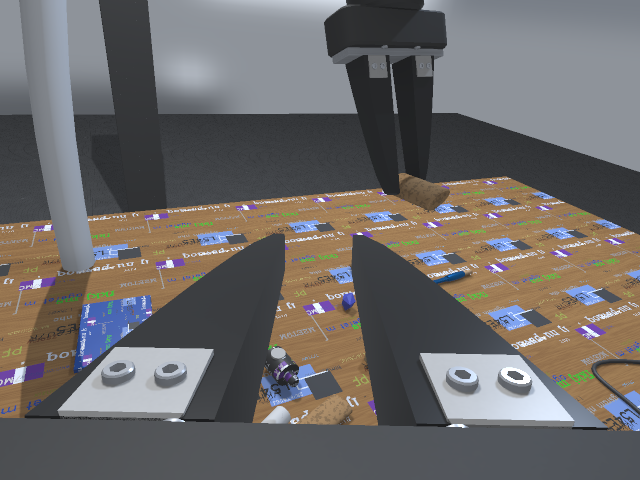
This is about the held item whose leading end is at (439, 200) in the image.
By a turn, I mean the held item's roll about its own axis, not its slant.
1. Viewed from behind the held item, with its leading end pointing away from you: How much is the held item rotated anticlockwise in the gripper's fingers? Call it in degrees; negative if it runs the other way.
-28
